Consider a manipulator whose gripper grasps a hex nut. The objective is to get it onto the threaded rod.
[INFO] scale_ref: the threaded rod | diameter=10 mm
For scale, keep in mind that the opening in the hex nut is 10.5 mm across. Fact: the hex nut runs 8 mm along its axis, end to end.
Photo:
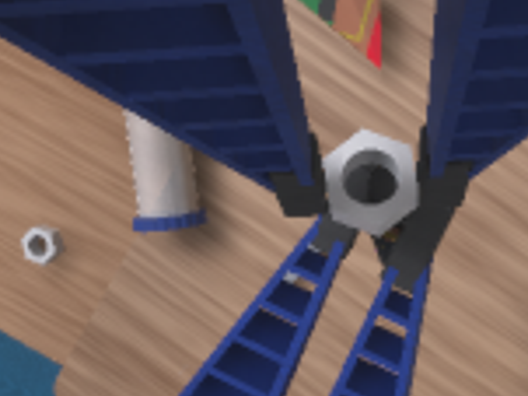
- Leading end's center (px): [370, 190]
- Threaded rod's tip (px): [393, 185]
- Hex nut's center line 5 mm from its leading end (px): [370, 182]
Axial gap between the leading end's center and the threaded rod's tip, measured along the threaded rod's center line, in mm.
Unclear from nearly end-on: roughly 0 to 11 mm. A side view would settle it.
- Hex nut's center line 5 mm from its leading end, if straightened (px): [369, 184]
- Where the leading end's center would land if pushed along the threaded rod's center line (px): [371, 191]
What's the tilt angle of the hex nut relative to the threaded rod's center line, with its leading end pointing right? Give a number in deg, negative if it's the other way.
-3
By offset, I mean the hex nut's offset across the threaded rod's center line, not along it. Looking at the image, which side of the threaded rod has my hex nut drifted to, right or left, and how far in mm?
Left, 4.2 mm
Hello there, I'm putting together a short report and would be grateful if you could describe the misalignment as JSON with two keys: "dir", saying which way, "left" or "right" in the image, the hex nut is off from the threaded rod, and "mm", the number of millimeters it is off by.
{"dir": "left", "mm": 4.2}
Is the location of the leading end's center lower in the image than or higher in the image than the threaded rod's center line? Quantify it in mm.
Lower, 1.0 mm
